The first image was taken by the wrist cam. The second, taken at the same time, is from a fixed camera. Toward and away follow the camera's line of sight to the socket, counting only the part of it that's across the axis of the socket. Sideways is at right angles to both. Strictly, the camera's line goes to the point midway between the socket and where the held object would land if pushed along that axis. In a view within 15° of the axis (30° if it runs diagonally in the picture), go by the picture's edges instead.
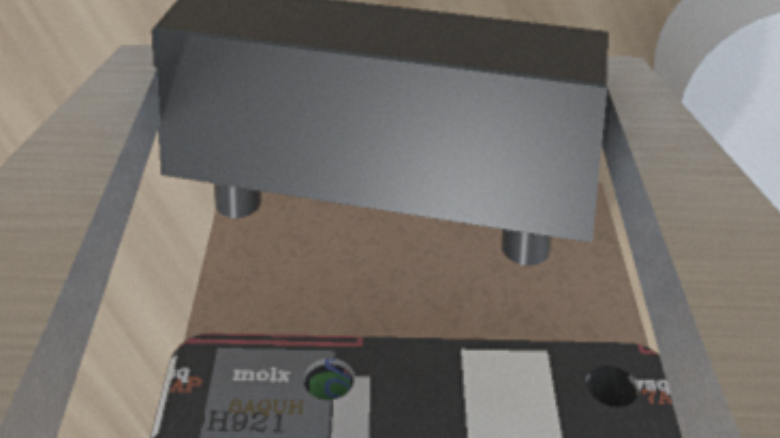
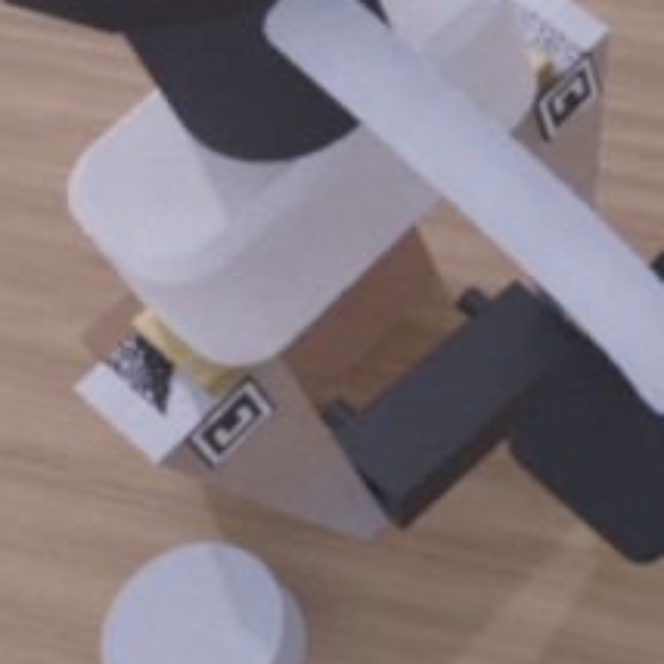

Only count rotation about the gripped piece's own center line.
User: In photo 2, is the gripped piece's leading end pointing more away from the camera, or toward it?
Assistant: away
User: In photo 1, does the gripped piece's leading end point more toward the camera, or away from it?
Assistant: away
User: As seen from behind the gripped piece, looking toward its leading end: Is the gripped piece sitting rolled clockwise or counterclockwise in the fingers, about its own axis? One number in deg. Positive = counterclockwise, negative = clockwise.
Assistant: -12
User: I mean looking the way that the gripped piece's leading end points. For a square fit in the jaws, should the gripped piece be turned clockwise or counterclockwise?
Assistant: counterclockwise
